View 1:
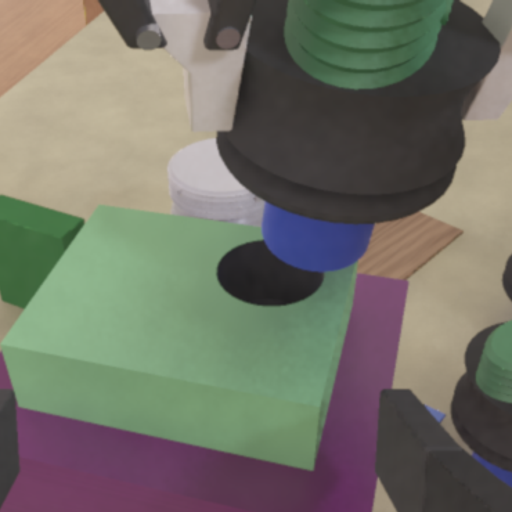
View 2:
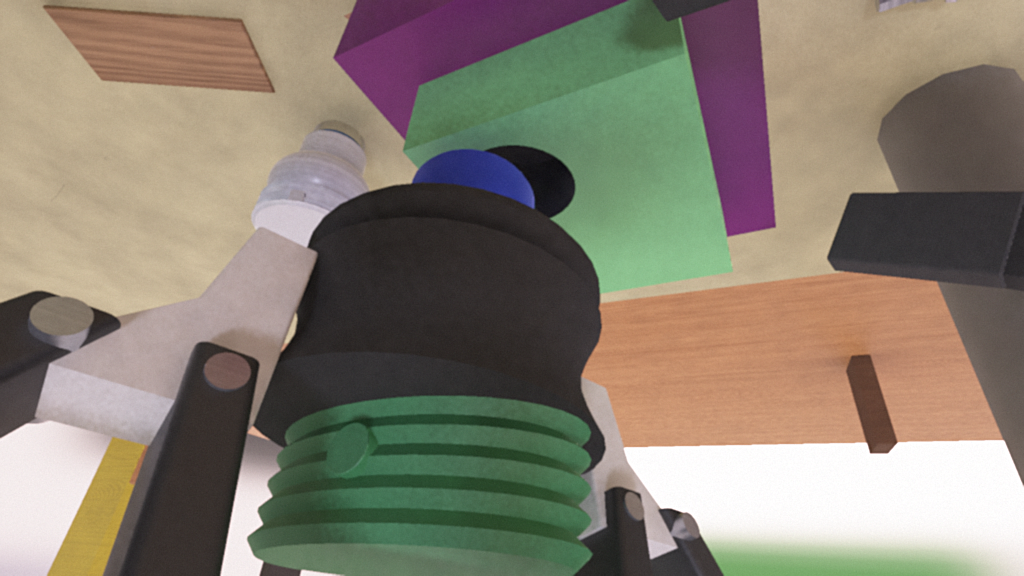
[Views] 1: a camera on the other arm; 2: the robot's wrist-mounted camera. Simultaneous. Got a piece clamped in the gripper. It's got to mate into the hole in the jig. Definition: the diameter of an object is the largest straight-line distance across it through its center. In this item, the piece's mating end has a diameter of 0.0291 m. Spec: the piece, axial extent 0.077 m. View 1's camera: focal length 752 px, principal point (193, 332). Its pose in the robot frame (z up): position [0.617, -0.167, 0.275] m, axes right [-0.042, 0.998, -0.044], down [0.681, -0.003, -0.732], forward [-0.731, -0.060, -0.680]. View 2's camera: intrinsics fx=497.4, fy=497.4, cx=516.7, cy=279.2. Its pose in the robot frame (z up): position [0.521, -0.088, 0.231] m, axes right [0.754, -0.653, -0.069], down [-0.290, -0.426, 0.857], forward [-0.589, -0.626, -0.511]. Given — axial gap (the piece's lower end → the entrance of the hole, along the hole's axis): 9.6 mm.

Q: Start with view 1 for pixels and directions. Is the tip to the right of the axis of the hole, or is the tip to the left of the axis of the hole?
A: right
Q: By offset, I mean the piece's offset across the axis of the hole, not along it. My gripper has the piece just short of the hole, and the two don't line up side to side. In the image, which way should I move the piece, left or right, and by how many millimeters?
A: Left, 11.4 mm
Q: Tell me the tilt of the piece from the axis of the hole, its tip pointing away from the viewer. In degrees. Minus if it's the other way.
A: 4
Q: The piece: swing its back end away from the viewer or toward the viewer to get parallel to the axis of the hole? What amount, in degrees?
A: away, 4°
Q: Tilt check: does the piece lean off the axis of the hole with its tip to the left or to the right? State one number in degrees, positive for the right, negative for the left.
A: -6
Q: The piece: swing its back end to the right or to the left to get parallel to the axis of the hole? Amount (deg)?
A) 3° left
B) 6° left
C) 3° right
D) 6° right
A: B
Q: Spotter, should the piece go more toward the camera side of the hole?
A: Yes
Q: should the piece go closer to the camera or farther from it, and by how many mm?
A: closer to the camera, 3.7 mm
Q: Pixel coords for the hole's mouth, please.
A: (270, 271)
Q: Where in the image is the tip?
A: (314, 236)
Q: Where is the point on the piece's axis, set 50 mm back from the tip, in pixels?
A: (353, 63)
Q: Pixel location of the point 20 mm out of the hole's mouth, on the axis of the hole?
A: (272, 210)
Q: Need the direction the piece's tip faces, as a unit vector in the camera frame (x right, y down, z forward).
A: [-0.06, 0.67, 0.74]
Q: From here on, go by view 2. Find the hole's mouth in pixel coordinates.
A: (517, 188)
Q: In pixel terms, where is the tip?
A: (473, 197)
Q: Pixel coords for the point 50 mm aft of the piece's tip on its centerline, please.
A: (436, 392)
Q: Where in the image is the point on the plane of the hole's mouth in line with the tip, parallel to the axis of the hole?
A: (478, 166)
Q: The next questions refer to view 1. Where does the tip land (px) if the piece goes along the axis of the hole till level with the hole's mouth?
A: (311, 264)
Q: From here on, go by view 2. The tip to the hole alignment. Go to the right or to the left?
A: right
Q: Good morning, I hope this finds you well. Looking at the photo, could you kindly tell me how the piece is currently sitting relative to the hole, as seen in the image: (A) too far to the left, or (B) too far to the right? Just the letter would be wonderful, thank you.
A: A
